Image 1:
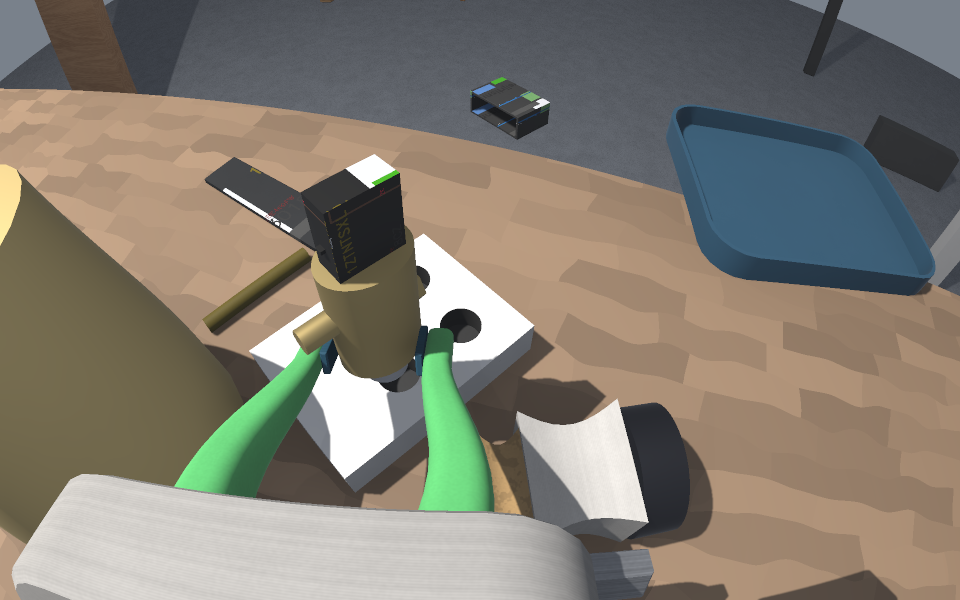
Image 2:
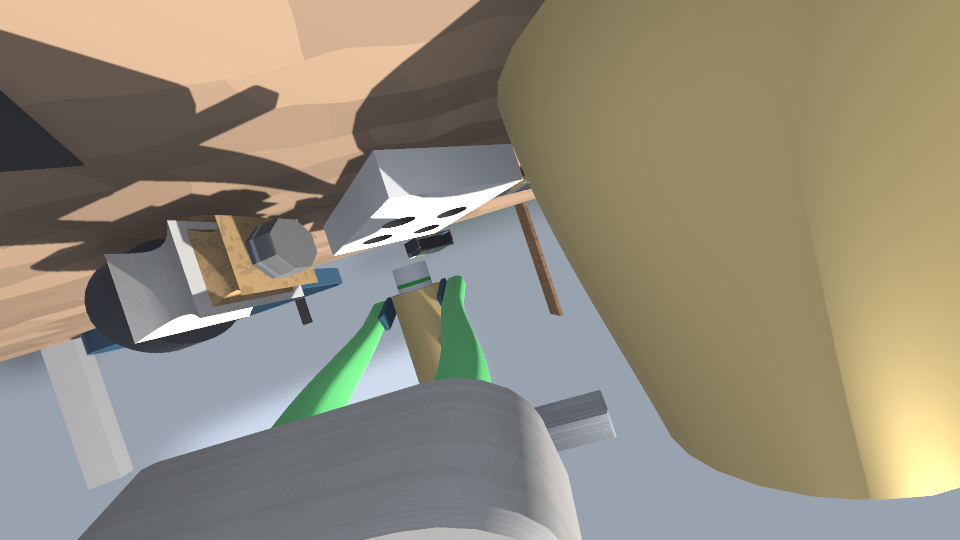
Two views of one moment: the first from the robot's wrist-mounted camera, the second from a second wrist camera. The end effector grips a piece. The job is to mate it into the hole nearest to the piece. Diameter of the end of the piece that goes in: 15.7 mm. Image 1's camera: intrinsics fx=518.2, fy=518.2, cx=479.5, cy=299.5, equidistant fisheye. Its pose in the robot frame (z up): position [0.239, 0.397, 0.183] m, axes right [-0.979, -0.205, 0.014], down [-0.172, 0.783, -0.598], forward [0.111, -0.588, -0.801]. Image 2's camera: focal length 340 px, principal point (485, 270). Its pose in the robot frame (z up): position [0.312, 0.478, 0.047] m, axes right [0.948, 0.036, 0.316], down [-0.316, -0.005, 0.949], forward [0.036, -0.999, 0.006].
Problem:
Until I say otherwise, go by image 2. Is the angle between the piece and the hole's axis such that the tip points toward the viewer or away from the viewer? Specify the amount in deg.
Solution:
Toward, 1.9°
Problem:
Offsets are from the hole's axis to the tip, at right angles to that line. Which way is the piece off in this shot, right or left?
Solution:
It's off to the left.
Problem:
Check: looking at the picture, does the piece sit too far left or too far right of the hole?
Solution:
Too far left
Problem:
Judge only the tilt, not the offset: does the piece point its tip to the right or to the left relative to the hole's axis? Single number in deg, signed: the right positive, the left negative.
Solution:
+0.7
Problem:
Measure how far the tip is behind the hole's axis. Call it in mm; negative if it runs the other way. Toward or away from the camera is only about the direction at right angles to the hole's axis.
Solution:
-8
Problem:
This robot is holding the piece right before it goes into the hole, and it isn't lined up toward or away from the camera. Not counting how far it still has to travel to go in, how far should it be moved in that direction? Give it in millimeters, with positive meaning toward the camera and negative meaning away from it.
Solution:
-8 mm
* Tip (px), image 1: (385, 362)
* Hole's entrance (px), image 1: (398, 372)
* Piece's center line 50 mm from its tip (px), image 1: (364, 260)
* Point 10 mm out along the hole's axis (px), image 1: (395, 359)
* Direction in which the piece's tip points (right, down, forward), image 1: [-0.04, 0.62, 0.78]
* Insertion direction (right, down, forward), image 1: [-0.01, 0.60, 0.80]
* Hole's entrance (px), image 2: (398, 222)
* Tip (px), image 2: (408, 265)
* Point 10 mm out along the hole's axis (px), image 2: (405, 242)
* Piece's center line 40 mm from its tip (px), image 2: (435, 347)
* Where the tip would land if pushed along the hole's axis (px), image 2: (393, 220)
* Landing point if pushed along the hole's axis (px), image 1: (393, 392)
